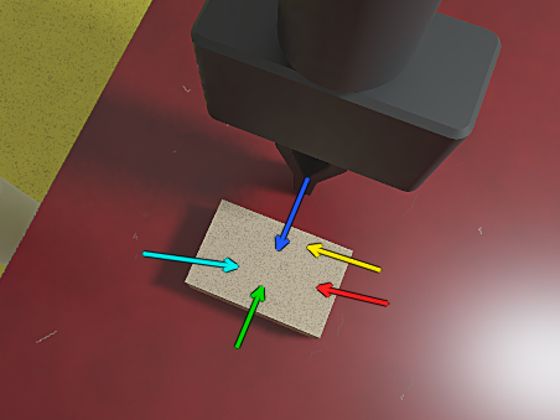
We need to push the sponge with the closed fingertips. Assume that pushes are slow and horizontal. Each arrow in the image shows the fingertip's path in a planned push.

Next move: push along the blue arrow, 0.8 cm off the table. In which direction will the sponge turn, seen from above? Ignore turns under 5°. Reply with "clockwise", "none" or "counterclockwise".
none

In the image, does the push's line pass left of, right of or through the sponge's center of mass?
Through it

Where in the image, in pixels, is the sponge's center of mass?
(269, 270)

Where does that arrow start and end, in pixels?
From (307, 179) to (278, 248)
